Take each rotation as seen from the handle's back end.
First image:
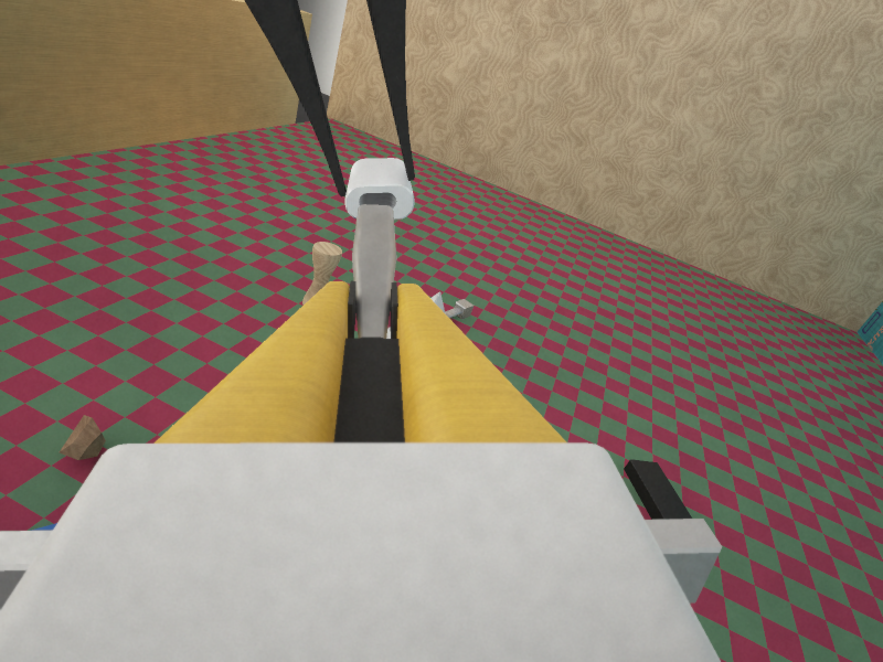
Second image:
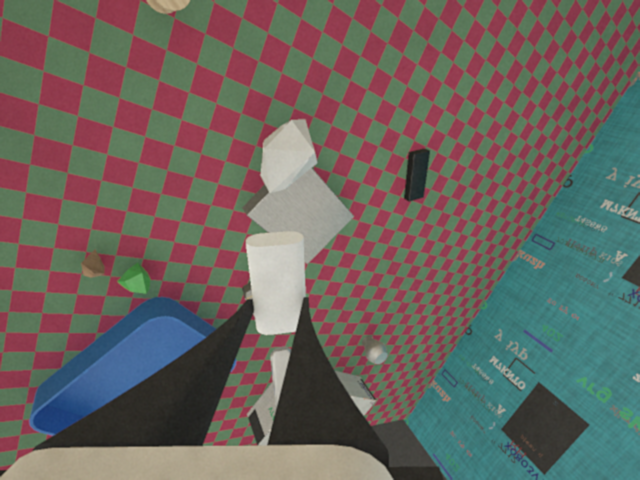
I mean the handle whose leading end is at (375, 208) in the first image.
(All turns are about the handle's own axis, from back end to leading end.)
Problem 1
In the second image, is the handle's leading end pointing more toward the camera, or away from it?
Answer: toward

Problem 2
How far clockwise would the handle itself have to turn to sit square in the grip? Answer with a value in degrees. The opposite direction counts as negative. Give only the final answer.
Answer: 0

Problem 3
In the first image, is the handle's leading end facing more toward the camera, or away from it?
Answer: away
